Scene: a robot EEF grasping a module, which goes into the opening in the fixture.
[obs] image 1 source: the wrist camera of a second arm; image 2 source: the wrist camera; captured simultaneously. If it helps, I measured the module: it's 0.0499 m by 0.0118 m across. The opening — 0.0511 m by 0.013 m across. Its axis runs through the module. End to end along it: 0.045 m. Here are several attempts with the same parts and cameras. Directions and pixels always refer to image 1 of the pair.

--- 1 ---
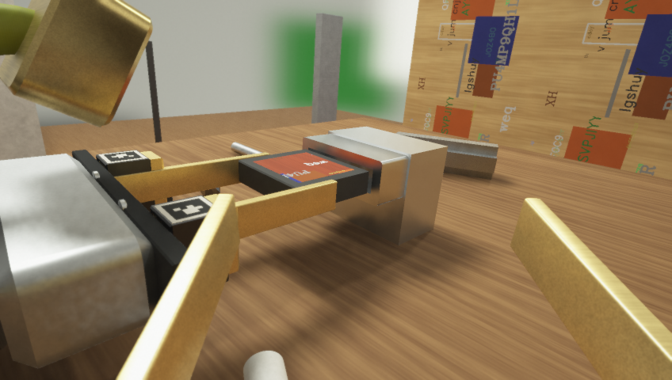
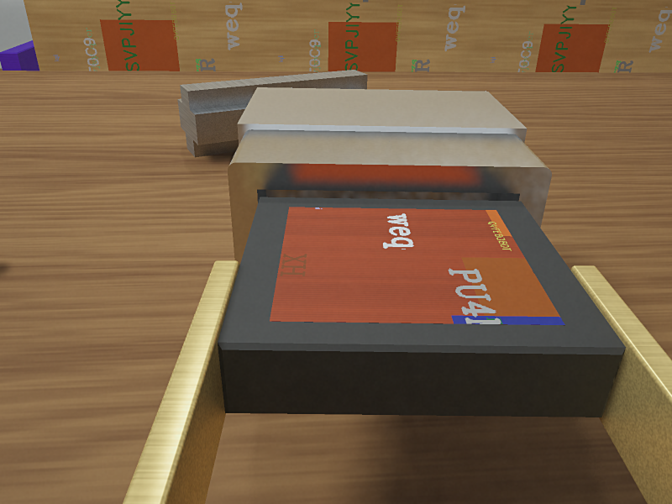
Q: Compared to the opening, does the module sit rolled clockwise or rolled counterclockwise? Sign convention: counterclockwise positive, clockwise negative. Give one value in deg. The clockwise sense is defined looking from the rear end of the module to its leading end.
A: 0
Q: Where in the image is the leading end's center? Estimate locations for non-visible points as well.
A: [335, 169]
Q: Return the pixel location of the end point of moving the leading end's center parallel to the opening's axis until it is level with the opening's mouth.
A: [337, 168]

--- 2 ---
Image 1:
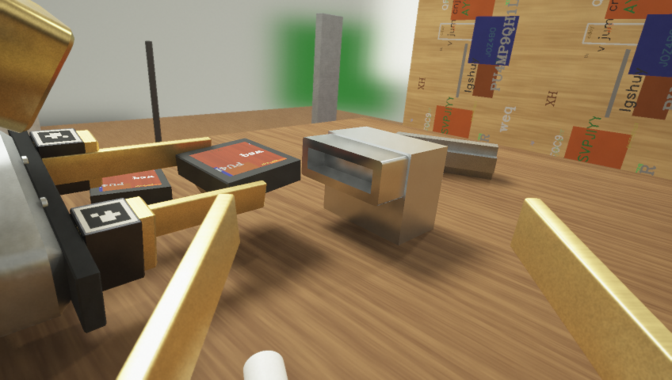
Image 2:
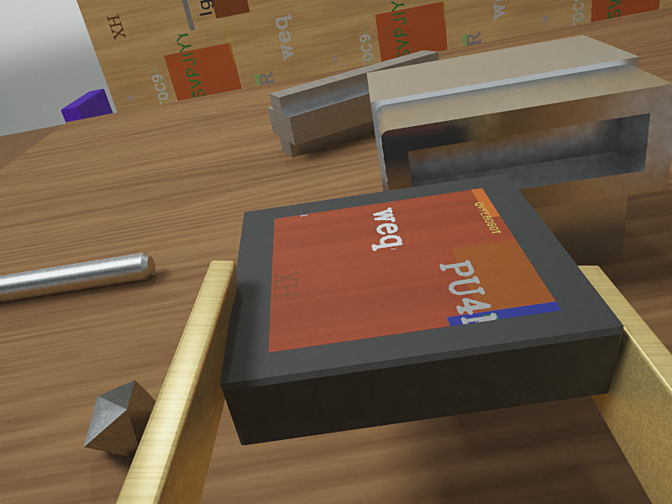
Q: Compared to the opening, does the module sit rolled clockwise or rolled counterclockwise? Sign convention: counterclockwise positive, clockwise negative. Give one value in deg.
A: -2
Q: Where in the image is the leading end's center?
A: [272, 157]
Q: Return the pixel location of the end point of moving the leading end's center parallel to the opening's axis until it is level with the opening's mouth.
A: [299, 153]

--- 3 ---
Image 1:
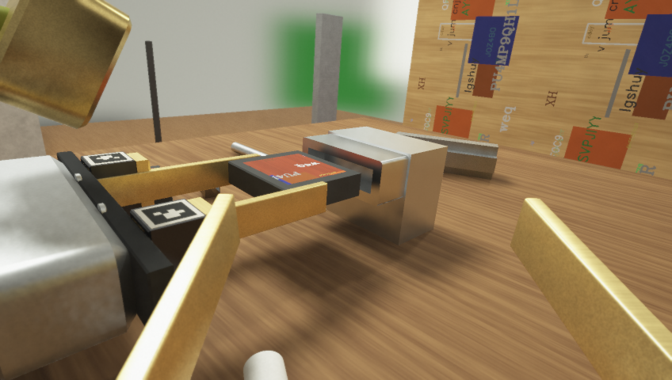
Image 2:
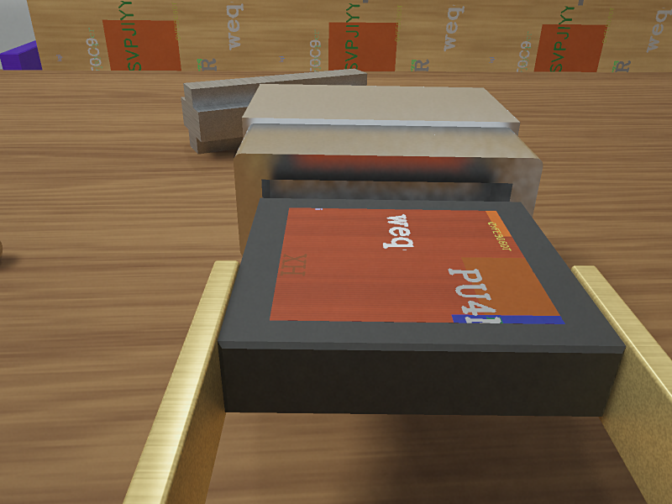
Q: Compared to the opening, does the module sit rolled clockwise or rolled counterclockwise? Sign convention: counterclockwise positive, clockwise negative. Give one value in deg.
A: 0
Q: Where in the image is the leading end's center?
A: [327, 171]
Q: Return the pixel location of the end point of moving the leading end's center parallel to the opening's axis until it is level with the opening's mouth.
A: [337, 169]

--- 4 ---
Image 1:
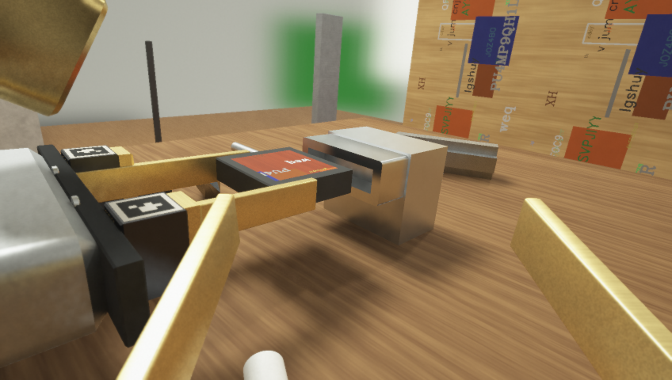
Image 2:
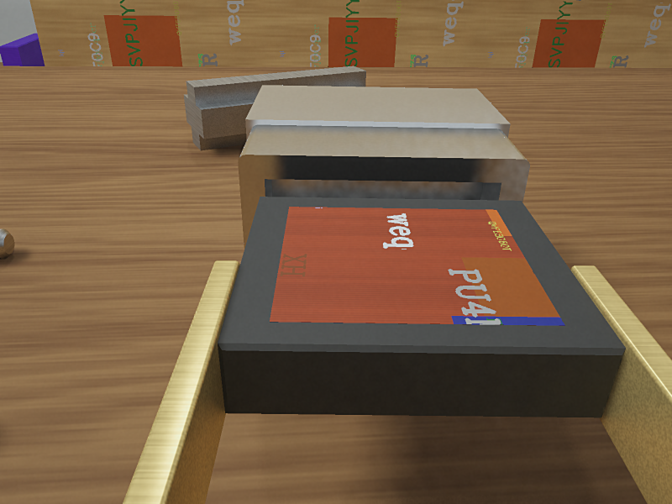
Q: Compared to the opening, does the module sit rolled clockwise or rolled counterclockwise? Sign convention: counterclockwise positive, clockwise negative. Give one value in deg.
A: 0
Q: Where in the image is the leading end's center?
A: [318, 167]
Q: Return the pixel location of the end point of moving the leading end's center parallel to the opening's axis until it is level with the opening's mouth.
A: [337, 164]

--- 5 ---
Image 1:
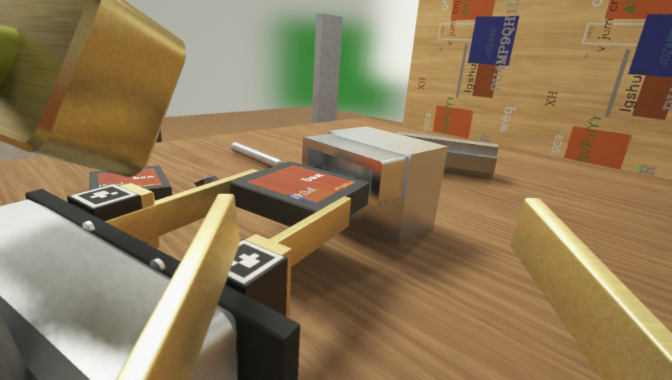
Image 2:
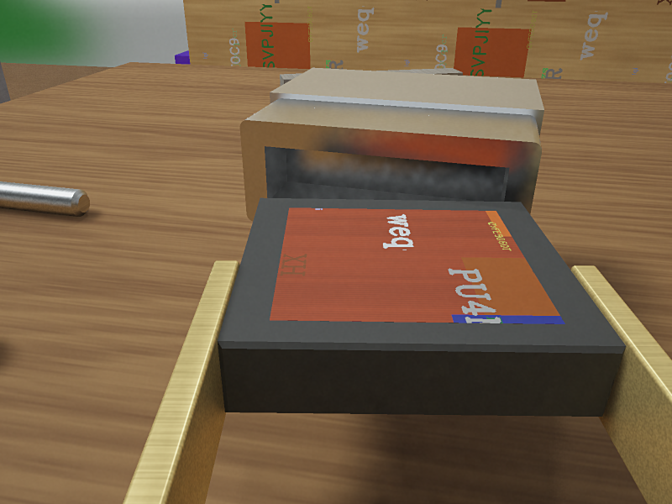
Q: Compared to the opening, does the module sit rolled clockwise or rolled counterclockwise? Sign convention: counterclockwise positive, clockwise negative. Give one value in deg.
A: -1
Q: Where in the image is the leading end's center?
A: [327, 181]
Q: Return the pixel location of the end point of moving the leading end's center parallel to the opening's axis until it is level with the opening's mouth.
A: [341, 178]

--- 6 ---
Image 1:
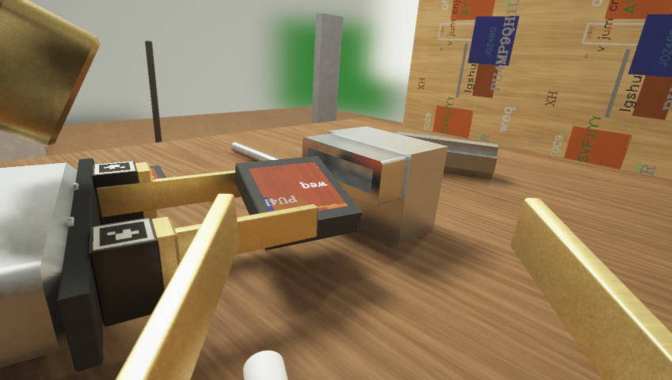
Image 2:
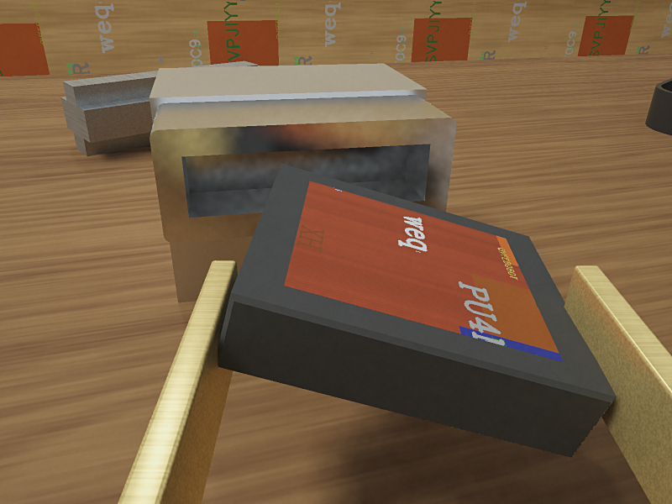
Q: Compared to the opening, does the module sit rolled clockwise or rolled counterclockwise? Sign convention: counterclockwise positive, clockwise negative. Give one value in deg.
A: -15
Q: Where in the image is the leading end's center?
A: [336, 190]
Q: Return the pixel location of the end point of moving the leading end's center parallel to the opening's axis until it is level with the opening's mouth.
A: [355, 185]
